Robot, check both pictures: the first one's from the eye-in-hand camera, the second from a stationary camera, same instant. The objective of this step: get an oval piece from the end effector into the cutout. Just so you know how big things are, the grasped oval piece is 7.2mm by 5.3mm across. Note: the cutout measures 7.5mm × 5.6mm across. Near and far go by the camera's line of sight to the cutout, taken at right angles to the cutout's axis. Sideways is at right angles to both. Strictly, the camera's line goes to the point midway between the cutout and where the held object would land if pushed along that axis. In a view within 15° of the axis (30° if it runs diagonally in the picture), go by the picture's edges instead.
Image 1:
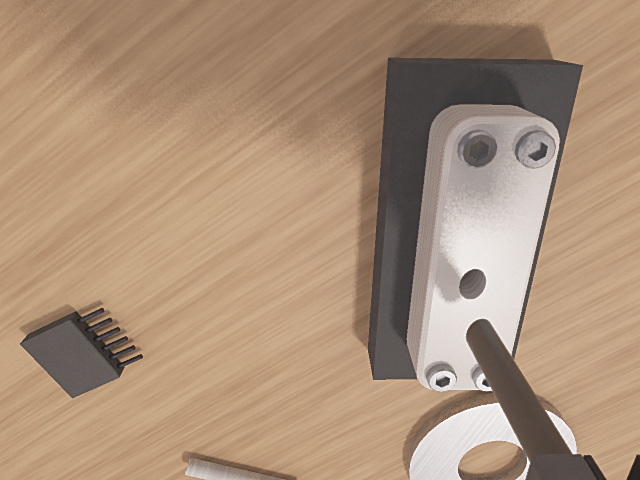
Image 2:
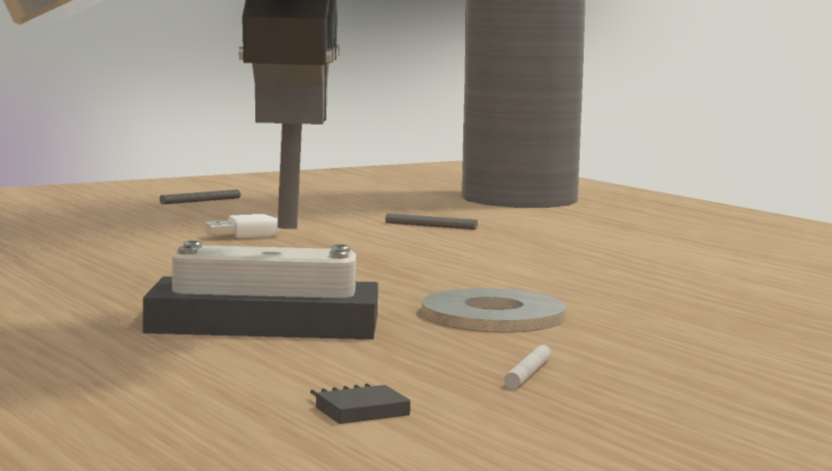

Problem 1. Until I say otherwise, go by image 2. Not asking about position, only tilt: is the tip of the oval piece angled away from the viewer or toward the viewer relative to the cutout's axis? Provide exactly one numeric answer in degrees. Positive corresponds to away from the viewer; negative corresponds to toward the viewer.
-2

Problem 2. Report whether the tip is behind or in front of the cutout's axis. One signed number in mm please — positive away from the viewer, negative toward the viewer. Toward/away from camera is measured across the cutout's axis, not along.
-1.3

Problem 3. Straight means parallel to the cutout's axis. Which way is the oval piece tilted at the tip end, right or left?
Left

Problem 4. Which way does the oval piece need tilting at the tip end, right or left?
Right

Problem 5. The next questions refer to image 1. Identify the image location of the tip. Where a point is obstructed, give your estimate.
(479, 333)

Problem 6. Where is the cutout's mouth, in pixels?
(472, 284)

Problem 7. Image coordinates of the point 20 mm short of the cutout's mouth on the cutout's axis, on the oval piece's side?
(509, 344)

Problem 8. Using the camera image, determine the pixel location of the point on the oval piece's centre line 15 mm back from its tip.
(511, 389)

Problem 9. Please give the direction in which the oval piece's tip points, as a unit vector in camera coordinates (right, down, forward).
[-0.07, -0.45, 0.89]

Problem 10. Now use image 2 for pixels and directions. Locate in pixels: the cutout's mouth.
(271, 253)

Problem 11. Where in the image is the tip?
(287, 228)

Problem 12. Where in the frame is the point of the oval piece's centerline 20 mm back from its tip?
(289, 171)

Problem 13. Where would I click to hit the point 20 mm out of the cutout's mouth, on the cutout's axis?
(271, 197)

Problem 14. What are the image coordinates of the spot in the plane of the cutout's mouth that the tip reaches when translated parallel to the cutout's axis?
(286, 253)

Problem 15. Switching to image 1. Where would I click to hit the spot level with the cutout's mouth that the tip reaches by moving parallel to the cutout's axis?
(465, 307)

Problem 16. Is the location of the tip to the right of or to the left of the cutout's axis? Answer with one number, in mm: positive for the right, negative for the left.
-3.7
